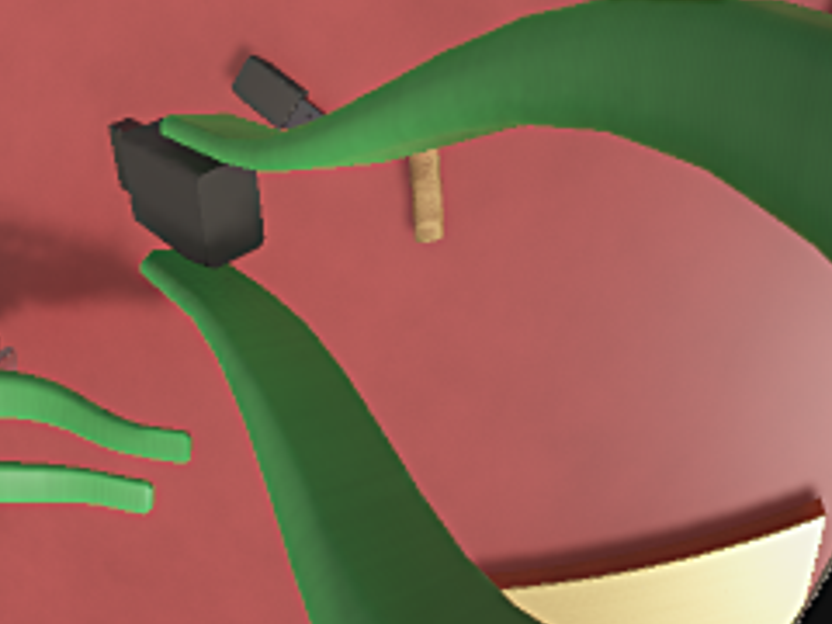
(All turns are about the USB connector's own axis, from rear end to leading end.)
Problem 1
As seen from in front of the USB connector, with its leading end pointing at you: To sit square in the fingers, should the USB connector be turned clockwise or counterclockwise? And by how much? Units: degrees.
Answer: counterclockwise, 19°

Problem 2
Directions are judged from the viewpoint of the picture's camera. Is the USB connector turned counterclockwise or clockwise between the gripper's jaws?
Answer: counterclockwise

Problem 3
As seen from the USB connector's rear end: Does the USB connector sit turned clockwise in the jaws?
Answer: no
